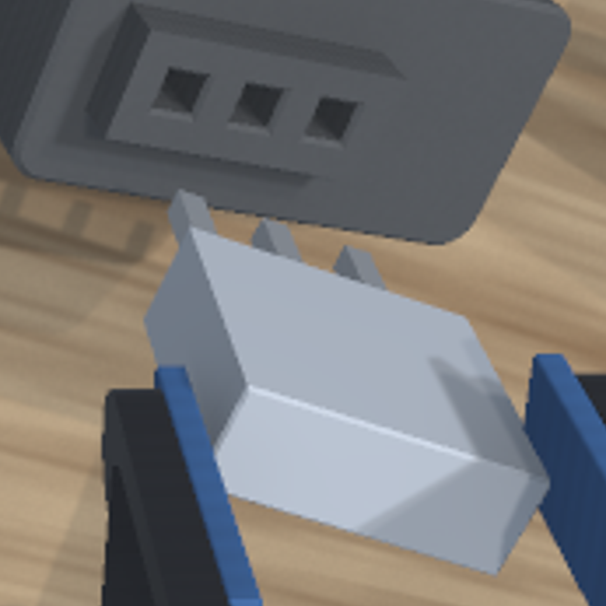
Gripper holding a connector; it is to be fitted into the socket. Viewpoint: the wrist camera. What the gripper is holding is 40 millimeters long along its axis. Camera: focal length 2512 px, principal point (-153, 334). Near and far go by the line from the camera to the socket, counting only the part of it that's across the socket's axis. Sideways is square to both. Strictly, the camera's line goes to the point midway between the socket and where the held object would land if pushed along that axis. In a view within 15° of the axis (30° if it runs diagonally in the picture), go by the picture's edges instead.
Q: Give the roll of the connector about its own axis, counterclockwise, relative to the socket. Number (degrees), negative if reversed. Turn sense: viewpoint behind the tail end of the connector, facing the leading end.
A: -3
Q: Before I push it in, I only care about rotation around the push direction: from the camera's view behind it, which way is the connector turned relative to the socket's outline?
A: Clockwise
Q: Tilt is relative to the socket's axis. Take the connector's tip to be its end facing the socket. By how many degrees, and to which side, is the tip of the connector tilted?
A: 6° to the right
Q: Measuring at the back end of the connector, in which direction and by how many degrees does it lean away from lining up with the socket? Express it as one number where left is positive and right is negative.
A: +6°
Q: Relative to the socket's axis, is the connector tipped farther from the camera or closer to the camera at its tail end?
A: closer
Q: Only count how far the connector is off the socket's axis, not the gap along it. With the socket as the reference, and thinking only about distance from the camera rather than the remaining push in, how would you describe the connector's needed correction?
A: Closer to the camera
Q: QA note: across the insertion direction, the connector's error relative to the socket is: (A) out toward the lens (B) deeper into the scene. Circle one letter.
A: B
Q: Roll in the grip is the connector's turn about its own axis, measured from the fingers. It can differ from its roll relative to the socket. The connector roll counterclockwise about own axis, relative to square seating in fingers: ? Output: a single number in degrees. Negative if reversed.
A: -21
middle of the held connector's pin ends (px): (268, 233)
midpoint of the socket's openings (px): (258, 109)
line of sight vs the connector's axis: 30 deg
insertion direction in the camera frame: [-0.26, -0.56, 0.79]
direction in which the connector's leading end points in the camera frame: [-0.05, -0.50, 0.87]
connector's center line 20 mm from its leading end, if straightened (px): (365, 365)
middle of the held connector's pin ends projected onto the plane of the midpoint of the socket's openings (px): (211, 155)
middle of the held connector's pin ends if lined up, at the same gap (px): (318, 185)
